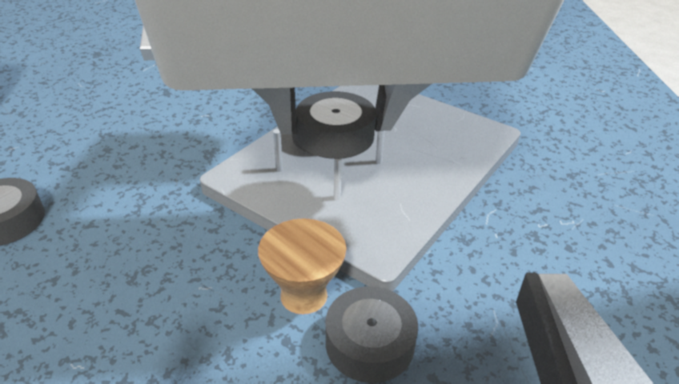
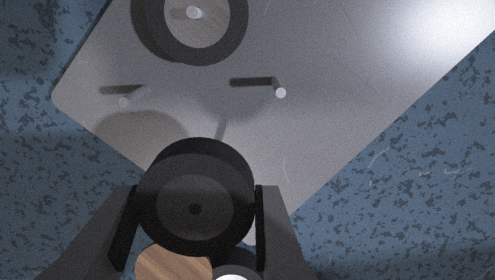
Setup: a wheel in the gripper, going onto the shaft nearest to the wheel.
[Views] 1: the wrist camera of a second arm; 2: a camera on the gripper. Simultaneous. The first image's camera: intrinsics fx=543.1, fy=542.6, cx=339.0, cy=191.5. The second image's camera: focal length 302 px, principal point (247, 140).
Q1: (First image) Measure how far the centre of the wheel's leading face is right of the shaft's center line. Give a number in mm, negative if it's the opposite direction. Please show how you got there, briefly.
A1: Leading end at (335, 137), shaft at (337, 158)
Gap along the axis ≈ 10.9 mm
Pushed straight on, it lands at (335, 158)
Its miss has a component of 2.8 px left
Scale that way ≈ 2.35 px/mm
Offset = 2.8 / 2.35 = 1.2 mm
So: -1.2
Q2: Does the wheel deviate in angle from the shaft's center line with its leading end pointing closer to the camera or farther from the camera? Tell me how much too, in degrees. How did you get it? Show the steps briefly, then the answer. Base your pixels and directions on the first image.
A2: Leading end at (335, 137)
10 mm back along its center line: (335, 116)
If it were straight, that would be at (335, 116)
The difference has a component of 0.0 px farther from the camera
At about 1.32 px/mm, that's 0.0 / 1.32 = 0.0 mm
Its back end leans asin(0.0 / 10) = 0° that way
So: 0°
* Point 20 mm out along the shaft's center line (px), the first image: (338, 118)
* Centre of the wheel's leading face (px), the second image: (201, 185)
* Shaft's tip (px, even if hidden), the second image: (210, 168)
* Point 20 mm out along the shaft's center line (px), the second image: (201, 200)
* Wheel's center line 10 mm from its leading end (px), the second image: (196, 203)
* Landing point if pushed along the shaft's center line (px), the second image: (206, 169)
